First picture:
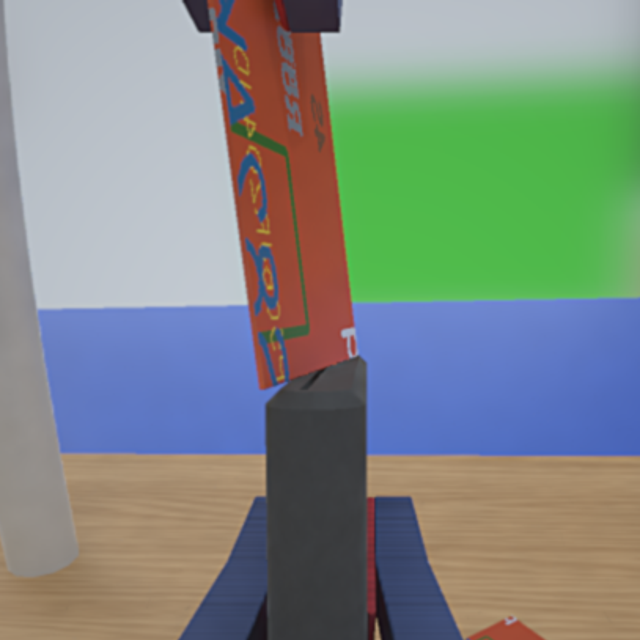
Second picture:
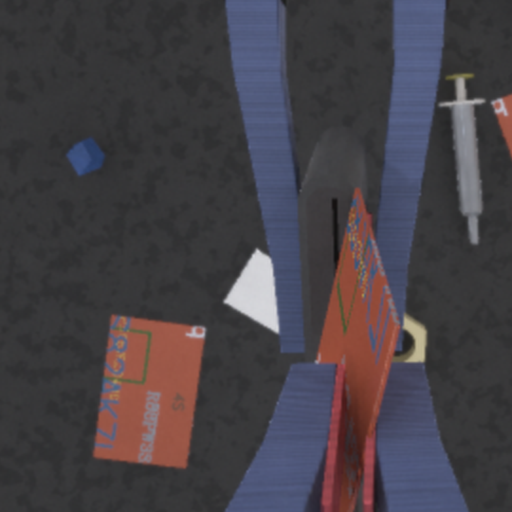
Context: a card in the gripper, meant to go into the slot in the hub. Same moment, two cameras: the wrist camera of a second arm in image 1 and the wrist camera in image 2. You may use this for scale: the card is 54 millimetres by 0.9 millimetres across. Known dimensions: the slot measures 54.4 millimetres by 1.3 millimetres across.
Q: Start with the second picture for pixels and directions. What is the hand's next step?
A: Tilt the card's tail end 6 degrees to the left and 2 degrees further from the camera, pivoting on its leading end. Roll it 14 degrees anticlockwise, as seen from its tail end. Move the card 1.3 mm to the right and 3.6 mm further from the camera. Then slide it straight in.
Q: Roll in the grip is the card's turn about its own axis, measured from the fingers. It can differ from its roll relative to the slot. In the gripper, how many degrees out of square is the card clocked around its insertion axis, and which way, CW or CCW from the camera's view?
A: 14° CW
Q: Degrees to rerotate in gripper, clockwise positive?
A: -14°
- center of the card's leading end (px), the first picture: (318, 369)
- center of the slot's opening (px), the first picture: (315, 376)
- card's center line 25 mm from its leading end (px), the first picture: (300, 229)
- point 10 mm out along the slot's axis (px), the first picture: (315, 322)
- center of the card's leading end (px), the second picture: (334, 287)
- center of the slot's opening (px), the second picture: (338, 298)
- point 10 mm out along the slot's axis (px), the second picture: (335, 314)
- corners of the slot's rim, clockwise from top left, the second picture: (332, 201), (337, 201), (343, 388), (338, 388)
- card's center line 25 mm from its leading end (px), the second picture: (340, 326)
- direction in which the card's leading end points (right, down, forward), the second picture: [-0.16, -0.32, 0.93]
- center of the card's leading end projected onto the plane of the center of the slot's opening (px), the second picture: (334, 285)
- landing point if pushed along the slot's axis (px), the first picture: (318, 378)
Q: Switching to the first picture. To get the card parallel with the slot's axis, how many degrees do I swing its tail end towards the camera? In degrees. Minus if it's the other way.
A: -1
